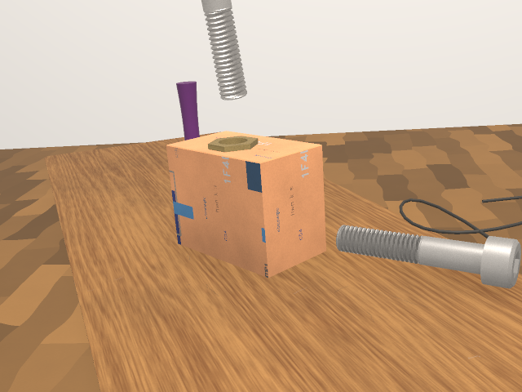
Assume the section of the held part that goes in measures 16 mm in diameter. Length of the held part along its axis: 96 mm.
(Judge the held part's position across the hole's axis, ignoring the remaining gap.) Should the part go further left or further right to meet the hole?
left

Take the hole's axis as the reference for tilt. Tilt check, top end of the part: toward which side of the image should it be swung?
Right

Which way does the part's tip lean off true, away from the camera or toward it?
Away
